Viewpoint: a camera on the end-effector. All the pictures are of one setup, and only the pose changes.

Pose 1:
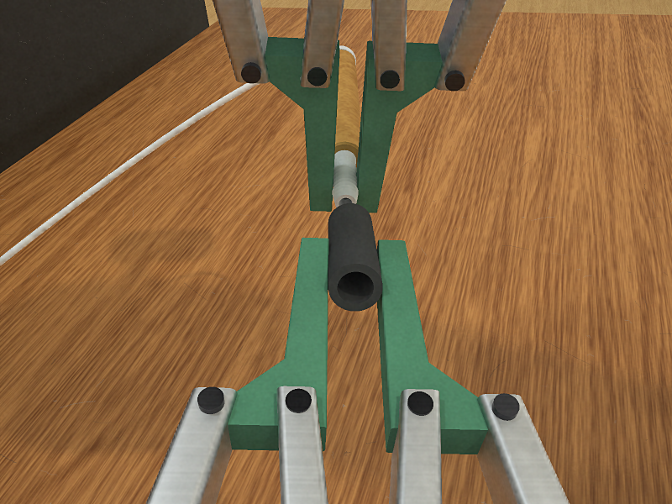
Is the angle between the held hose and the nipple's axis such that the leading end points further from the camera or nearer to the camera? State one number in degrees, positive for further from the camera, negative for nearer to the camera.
11

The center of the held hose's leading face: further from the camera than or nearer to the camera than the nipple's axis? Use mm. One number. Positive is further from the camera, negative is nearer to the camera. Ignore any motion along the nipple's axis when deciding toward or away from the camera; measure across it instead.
1

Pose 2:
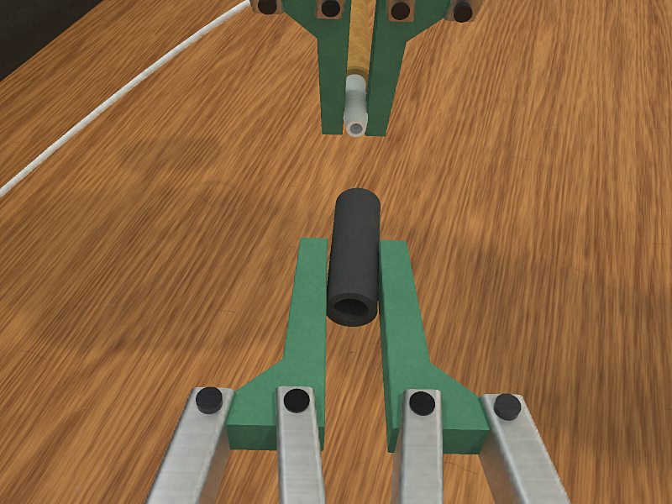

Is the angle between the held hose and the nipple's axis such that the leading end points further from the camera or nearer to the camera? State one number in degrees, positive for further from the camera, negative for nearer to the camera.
1

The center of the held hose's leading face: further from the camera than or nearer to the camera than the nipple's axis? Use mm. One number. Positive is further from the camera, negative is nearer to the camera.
3

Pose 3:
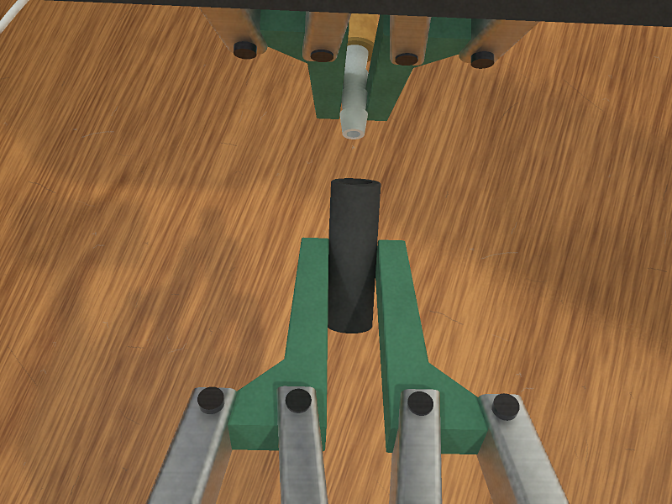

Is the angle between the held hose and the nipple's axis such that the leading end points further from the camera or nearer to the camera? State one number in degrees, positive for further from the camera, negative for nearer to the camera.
-31

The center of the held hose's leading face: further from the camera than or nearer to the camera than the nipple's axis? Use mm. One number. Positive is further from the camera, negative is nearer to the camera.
-12

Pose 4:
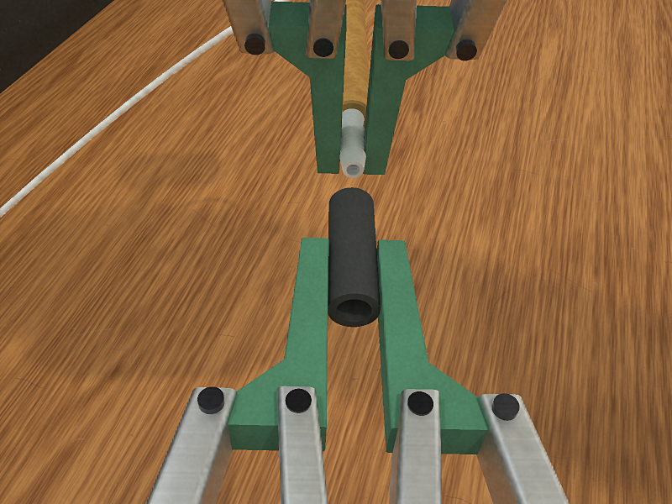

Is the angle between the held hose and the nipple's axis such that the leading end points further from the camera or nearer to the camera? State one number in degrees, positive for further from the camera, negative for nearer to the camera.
0

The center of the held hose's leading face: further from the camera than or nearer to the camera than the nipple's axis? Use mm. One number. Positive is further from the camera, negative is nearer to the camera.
1

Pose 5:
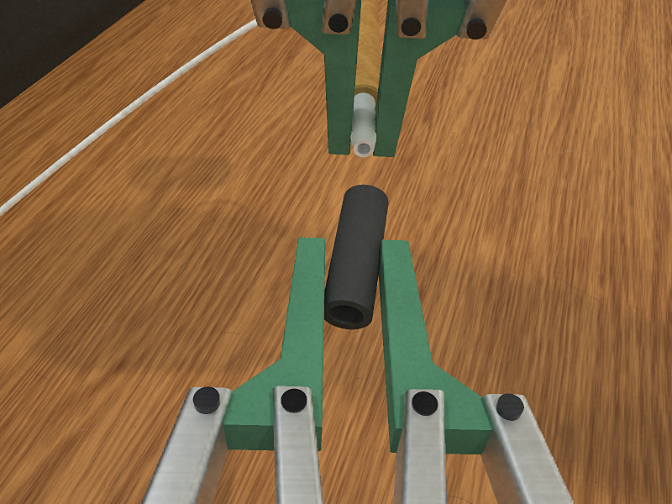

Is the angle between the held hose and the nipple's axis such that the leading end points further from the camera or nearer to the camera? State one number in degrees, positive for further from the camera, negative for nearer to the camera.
-8

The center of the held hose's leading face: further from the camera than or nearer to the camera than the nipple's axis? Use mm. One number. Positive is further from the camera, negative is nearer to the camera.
2
